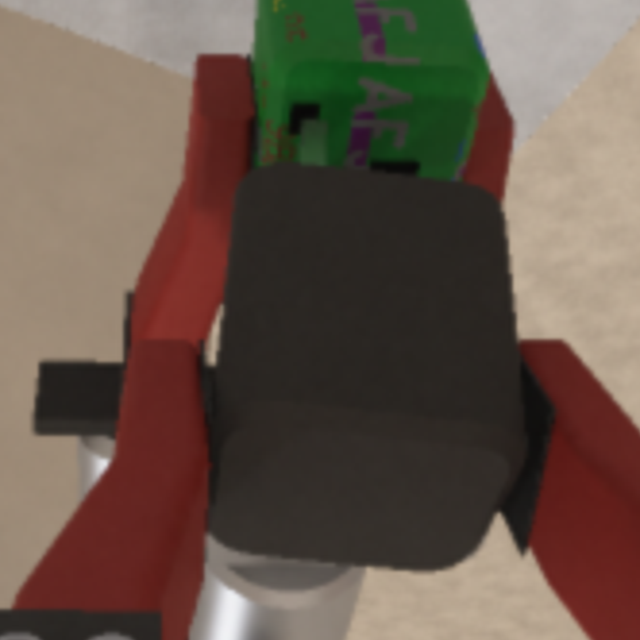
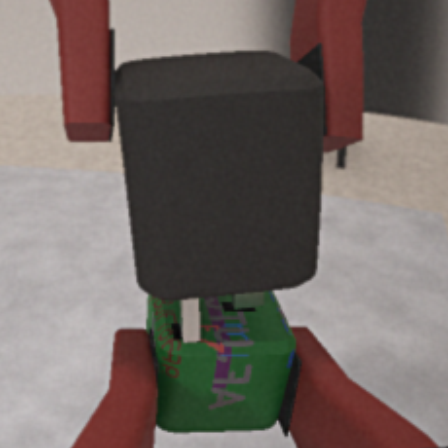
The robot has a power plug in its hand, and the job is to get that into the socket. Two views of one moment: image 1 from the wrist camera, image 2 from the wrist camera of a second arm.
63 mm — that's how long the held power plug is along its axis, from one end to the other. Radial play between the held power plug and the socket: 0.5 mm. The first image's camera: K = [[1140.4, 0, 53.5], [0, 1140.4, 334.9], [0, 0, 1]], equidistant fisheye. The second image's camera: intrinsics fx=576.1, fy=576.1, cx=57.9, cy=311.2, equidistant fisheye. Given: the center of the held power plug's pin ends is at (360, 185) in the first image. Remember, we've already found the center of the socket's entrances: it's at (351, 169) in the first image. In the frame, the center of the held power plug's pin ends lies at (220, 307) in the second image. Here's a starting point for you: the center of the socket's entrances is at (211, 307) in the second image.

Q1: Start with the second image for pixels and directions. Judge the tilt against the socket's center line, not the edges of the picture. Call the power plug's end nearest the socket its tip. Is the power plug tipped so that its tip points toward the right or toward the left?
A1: Its tip points toward the right.
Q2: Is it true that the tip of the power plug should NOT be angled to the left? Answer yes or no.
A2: no
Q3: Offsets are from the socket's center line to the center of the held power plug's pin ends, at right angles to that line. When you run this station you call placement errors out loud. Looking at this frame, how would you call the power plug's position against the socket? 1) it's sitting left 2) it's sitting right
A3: 2
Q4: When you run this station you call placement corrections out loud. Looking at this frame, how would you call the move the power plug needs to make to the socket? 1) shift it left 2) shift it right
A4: 1
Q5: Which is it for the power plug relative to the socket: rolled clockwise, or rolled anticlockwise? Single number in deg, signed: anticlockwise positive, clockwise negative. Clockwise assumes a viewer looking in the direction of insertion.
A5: 0.0
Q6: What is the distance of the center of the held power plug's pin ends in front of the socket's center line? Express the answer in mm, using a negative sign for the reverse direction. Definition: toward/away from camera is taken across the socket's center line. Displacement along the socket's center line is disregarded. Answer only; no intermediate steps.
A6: 2.1
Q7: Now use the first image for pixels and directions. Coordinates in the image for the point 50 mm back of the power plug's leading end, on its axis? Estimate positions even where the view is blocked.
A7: (356, 427)
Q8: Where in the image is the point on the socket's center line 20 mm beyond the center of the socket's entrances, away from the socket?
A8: (364, 256)
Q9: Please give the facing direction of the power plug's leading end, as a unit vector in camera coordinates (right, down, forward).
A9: [0.18, -0.78, 0.60]
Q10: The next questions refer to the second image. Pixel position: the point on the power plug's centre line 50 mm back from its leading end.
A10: (213, 122)
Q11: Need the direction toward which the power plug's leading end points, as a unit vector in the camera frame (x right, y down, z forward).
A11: [0.16, 0.83, 0.54]
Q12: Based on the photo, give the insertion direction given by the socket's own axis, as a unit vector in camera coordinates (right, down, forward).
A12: [0.05, 0.83, 0.55]
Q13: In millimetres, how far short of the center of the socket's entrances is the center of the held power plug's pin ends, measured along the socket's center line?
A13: 1.4 mm
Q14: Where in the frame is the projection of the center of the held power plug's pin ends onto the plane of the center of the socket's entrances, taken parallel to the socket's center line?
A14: (219, 312)
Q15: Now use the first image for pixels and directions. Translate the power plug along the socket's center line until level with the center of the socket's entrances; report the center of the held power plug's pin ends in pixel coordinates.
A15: (359, 180)
